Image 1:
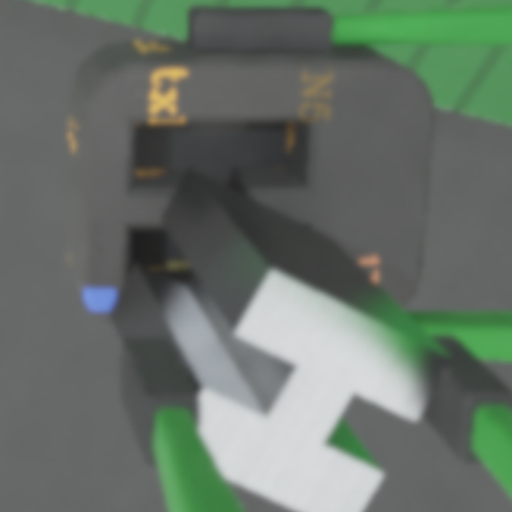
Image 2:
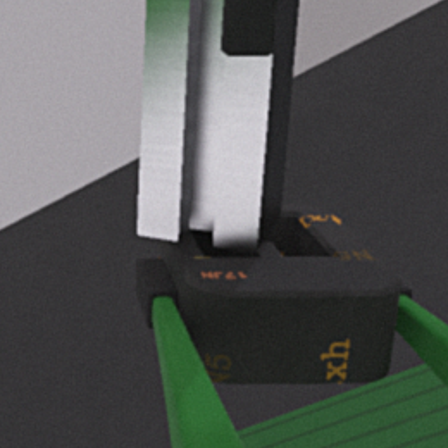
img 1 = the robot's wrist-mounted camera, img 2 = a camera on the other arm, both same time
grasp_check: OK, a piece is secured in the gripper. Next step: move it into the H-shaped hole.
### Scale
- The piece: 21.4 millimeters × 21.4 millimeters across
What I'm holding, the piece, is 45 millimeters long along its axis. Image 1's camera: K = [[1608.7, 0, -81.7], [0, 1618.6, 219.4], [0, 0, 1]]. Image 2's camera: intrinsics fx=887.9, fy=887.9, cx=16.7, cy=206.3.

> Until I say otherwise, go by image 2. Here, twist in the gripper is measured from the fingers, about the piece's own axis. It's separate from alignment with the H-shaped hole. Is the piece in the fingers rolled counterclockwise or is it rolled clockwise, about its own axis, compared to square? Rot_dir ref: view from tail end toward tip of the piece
Clockwise
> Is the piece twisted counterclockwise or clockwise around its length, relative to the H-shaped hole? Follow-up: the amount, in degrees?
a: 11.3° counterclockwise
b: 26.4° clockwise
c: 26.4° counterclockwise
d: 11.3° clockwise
b
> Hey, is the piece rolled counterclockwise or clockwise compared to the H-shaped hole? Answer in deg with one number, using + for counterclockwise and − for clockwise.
-26.4
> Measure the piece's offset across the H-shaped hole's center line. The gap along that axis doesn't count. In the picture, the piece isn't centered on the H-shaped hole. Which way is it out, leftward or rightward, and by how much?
Leftward, 8 mm
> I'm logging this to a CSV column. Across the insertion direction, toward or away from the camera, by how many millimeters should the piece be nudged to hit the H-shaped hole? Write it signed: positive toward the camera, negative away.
-2
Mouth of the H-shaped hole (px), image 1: [219, 210]
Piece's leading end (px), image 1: [220, 275]
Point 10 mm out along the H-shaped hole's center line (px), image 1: [236, 231]
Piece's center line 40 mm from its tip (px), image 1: [298, 388]
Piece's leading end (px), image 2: [211, 224]
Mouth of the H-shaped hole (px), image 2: [254, 232]
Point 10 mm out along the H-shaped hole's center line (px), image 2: [258, 182]
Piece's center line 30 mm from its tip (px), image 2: [221, 65]
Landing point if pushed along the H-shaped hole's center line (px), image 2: [210, 233]
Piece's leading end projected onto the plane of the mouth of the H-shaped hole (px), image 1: [217, 271]
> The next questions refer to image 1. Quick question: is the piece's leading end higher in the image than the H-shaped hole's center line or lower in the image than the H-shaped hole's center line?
Lower
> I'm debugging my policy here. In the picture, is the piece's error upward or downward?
Downward
